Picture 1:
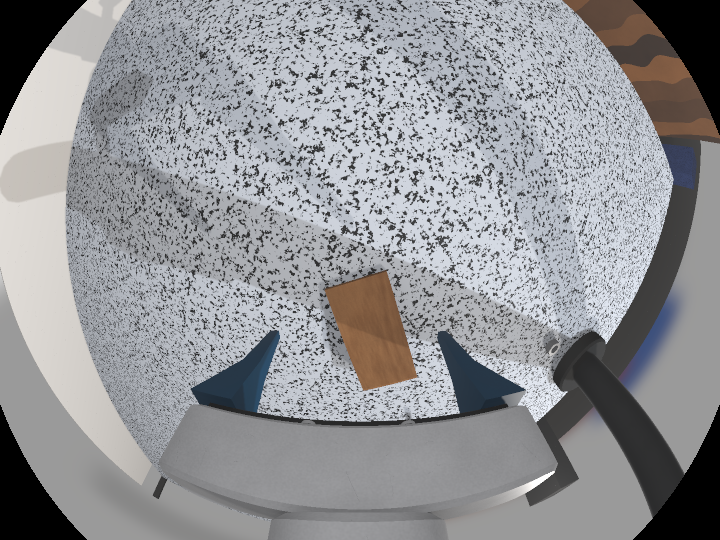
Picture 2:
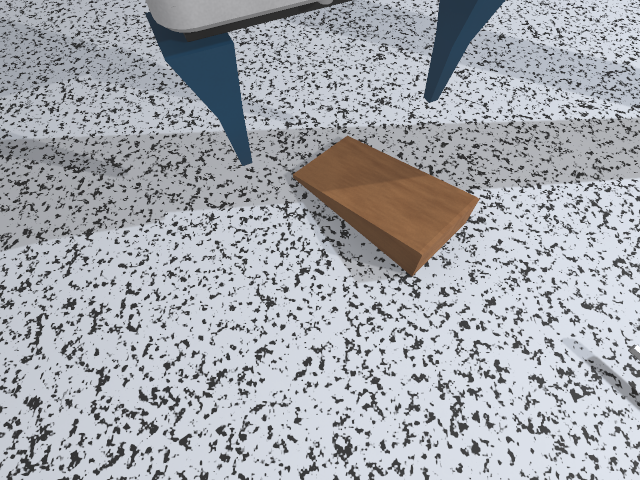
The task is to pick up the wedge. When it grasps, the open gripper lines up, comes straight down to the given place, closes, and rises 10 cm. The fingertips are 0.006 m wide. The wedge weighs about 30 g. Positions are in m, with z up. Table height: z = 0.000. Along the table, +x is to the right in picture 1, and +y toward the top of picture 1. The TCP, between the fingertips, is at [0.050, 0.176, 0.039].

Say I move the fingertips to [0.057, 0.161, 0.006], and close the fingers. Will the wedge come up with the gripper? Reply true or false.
true

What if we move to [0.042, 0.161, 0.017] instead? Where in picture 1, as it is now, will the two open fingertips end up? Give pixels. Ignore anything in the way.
[281, 332] and [415, 334]

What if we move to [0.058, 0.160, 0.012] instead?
[303, 330] and [434, 330]

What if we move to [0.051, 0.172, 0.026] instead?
[286, 327] and [432, 327]

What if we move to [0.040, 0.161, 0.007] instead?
[282, 324] and [410, 326]

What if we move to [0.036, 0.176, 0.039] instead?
[258, 332] and [415, 335]

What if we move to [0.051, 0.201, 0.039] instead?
[273, 297] and [444, 298]

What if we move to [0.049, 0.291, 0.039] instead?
[256, 131] and [455, 131]

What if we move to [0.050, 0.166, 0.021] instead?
[288, 330] and [428, 331]
